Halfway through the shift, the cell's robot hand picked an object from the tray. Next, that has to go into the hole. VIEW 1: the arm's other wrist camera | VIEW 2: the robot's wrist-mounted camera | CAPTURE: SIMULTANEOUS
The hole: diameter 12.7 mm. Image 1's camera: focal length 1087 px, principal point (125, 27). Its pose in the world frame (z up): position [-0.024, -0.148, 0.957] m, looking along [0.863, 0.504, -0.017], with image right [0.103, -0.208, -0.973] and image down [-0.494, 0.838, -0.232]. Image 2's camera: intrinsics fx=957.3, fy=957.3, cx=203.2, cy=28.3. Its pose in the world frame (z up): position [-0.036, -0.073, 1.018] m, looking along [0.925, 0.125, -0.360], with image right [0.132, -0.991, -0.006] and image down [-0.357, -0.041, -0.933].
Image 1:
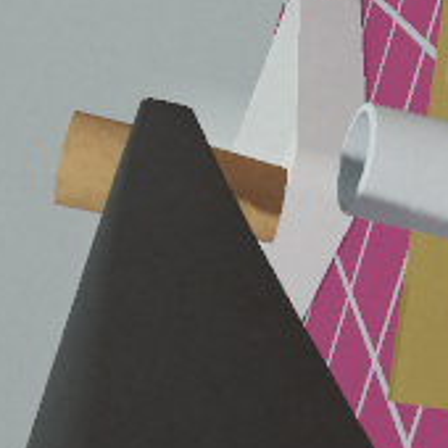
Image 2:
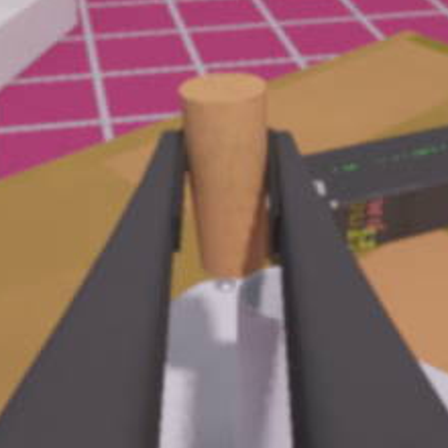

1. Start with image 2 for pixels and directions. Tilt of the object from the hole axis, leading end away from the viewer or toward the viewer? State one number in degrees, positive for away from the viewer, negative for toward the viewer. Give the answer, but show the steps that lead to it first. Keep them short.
Leading end at (233, 261)
20 mm back along its center line: (226, 145)
If it were straight, that would be at (233, 149)
The difference has a component of 4.8 px away from the viewer
At about 3.15 px/mm, that's 4.8 / 3.15 = 1.5 mm
Its back end leans asin(1.5 / 20) = 4° that way, so its leading end points toward the viewer
Final answer: -4
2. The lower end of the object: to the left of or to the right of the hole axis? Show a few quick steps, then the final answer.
Leading end at (233, 261), hole at (283, 293)
Gap along the axis ≈ 8.0 mm
Pushed straight in, it lands at (232, 303)
Its miss has a component of 49.9 px to the left
Scale that way ≈ 6.18 px/mm
Offset = 49.9 / 6.18 = 8.1 mm
Final answer: left
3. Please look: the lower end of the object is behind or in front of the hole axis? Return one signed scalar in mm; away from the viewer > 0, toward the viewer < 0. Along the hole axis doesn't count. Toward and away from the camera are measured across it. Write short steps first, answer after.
Image 2: leading end at (233, 261), hole at (283, 293)
Image 1: leading end at (279, 205), hole at (353, 157)
Let g be the gap along the axis, d the offset away from image 2's camera, and s the offset to the right in image 2
s ≈ -8.1 mm
In image 2 it looks 4.5 mm out along the axis: 0.8 g + 0.59 d + 0.02 s = 4.5
In image 1 it looks 8.1 mm out along the axis: 0.97 g + 0.21 d - 0.12 s = 8.1
Solving: g = 8.0 mm, d = -2.9 mm
Final answer: -2.9
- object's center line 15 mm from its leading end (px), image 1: (169, 180)
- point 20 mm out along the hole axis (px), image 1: (207, 122)
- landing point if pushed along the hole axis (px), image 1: (337, 219)
